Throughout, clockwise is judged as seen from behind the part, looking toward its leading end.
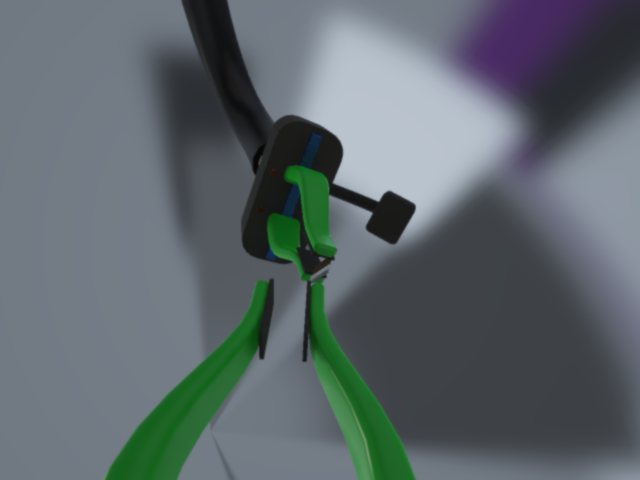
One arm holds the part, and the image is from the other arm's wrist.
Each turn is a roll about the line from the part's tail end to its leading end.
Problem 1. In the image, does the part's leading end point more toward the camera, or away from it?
toward
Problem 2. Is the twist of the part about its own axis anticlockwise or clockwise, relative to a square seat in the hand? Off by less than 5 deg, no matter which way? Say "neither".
anticlockwise
